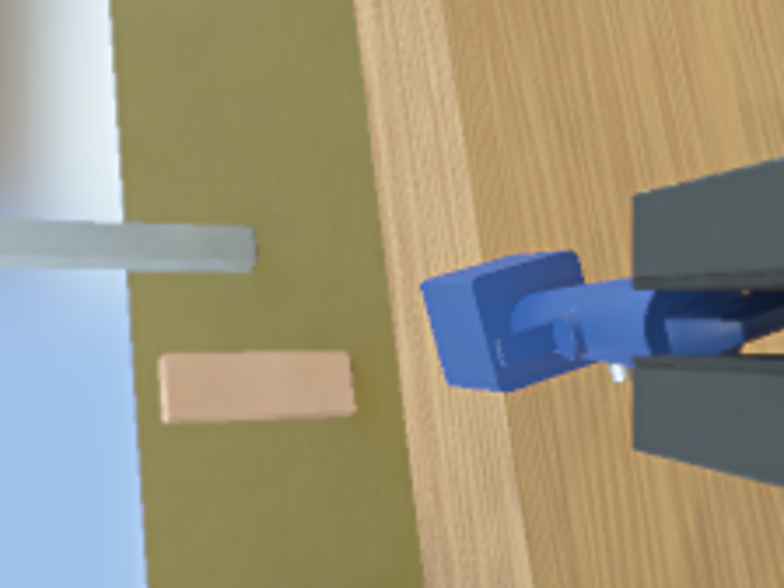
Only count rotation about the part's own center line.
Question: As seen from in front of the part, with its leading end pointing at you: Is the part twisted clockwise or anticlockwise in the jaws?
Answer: clockwise
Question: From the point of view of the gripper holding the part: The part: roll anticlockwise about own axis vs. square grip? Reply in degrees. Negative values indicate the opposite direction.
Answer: 16
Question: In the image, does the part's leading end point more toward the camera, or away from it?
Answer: away
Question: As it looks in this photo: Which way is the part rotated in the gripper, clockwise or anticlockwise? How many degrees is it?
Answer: anticlockwise, 16 degrees
